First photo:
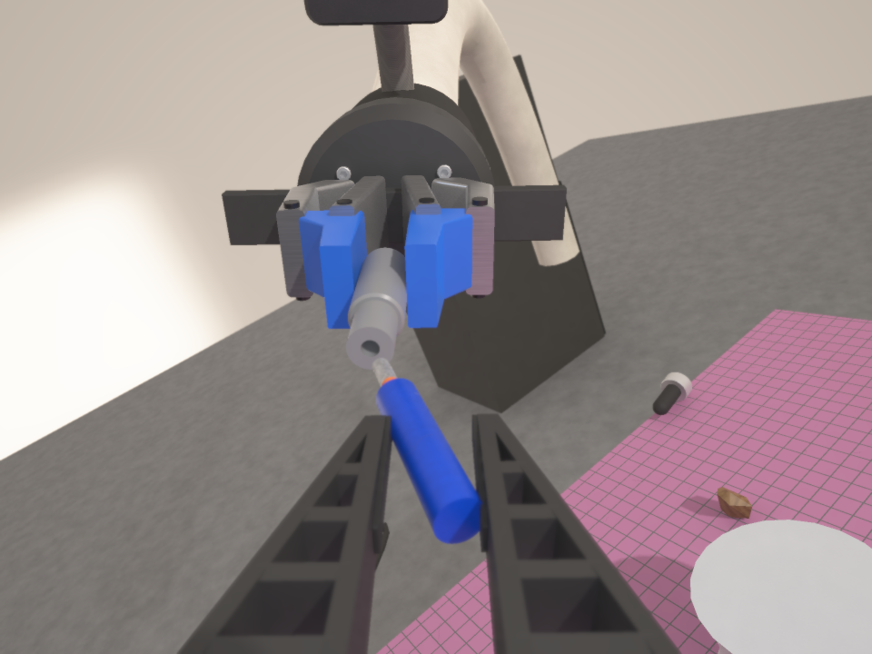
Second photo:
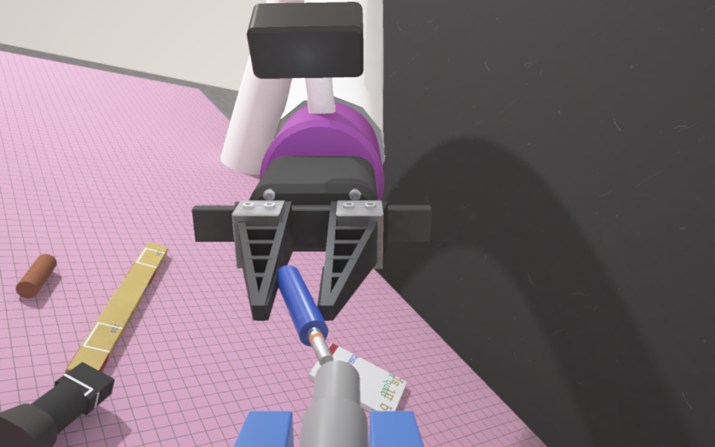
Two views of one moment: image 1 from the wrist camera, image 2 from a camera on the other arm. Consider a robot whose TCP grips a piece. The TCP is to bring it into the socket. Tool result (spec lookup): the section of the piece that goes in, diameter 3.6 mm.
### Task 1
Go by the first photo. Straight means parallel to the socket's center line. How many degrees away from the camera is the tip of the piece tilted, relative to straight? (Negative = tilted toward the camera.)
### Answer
5.2°
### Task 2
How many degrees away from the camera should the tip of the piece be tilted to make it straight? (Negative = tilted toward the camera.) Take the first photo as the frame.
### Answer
-5.2°
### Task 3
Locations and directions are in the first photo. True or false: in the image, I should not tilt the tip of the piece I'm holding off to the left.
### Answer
True
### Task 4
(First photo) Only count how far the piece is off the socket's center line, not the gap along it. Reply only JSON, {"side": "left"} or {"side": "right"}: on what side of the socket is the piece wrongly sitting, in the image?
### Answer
{"side": "right"}
